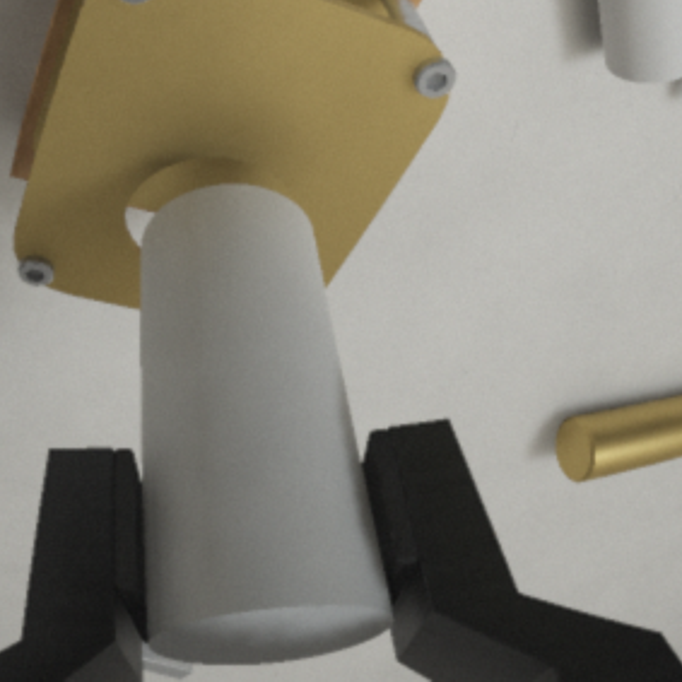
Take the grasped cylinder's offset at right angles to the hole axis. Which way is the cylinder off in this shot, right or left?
It's off to the right.

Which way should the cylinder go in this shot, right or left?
It should go left.

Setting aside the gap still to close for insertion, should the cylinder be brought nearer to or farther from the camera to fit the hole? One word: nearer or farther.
farther

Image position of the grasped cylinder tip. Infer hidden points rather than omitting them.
(227, 247)

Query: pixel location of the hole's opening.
(210, 223)

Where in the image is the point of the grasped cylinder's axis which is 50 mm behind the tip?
(261, 559)

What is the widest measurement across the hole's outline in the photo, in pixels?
171 px

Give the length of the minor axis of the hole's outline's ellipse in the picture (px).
122 px

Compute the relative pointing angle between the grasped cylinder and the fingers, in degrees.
1°

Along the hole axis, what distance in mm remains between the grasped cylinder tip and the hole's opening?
11 mm

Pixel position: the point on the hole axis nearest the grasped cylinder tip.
(214, 272)

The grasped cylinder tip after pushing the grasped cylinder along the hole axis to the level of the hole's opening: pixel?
(223, 198)
